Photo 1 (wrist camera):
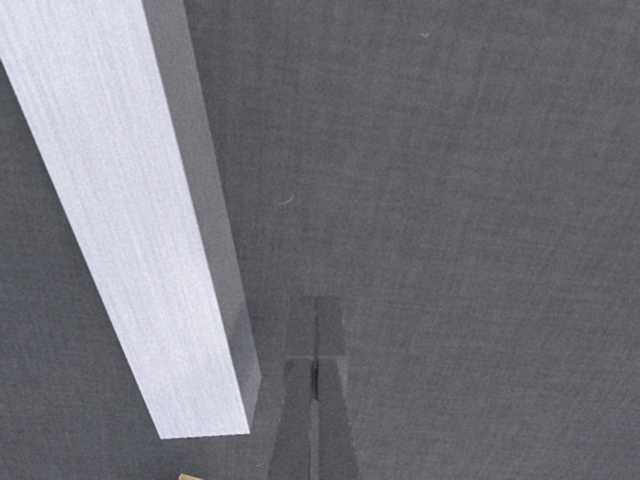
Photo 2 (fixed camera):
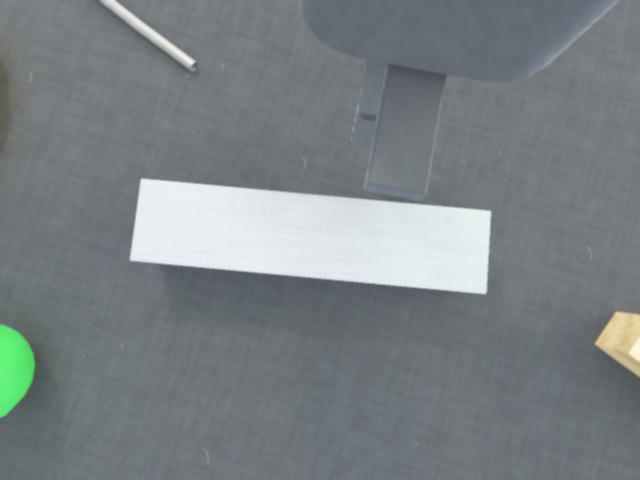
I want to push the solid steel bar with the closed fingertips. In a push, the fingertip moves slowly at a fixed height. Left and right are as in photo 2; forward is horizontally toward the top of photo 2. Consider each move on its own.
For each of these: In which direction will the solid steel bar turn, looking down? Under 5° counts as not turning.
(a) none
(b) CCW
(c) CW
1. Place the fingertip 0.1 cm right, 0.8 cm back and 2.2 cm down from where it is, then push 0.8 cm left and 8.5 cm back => c
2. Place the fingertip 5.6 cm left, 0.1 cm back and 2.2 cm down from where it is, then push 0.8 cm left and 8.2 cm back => b
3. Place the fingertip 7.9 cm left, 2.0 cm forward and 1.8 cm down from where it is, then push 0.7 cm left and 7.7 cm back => b
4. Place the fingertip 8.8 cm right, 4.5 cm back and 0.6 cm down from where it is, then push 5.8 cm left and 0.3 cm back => a
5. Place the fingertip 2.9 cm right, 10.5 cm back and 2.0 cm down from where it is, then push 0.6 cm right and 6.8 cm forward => b
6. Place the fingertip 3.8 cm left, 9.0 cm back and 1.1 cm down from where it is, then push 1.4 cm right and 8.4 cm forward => c
